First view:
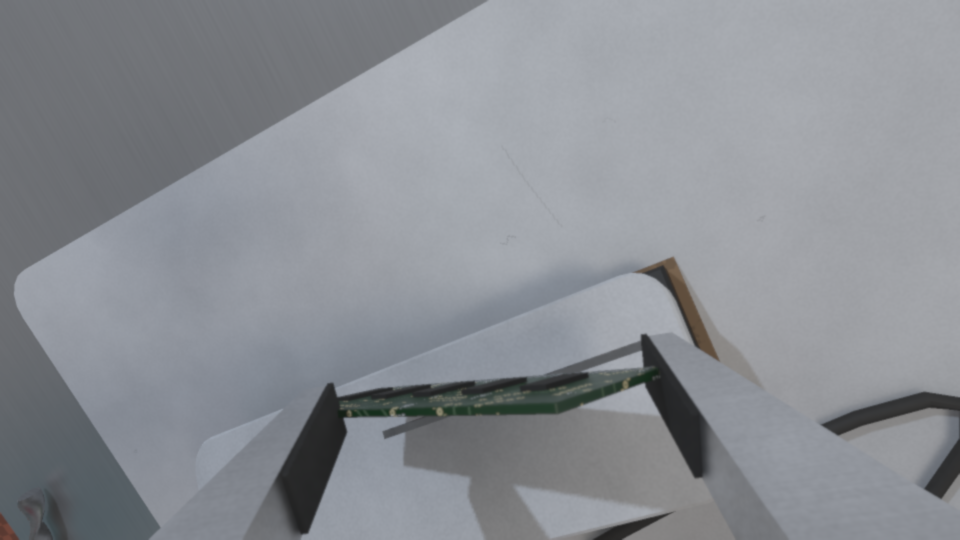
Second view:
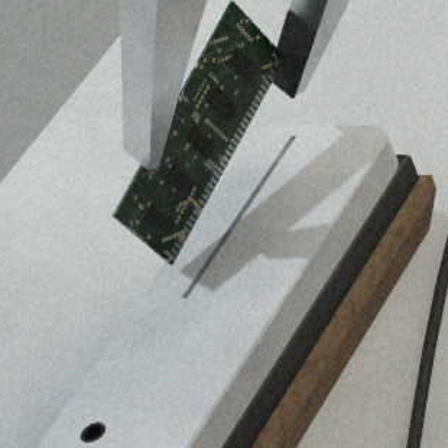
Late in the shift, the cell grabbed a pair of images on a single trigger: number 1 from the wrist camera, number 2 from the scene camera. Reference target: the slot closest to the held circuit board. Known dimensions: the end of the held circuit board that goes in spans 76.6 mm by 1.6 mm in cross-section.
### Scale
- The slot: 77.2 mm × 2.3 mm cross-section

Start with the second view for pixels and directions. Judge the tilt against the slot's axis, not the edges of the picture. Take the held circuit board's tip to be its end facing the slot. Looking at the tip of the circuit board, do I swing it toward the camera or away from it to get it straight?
Toward

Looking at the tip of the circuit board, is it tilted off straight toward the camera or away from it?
Away

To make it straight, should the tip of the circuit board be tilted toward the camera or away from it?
The tip should be tilted 15.2° toward the camera.

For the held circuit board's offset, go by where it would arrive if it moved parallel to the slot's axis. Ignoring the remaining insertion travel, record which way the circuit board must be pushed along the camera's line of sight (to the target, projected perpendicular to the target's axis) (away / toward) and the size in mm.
Toward, 6 mm

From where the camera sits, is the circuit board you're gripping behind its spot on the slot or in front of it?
Behind

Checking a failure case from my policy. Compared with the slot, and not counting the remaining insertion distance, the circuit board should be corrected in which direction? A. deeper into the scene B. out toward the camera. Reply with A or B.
B

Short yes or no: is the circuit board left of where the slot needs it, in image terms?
No

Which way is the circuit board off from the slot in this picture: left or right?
right

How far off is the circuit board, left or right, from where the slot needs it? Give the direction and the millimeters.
4 mm right

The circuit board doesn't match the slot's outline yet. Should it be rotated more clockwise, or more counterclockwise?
It should be rotated more counterclockwise.

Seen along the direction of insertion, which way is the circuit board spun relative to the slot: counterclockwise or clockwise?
It's spun clockwise.

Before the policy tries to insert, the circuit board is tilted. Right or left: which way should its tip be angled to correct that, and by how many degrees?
Left, 14.4 degrees

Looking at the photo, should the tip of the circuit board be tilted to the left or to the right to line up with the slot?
To the left.

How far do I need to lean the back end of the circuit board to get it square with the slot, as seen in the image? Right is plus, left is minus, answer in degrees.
14.4°
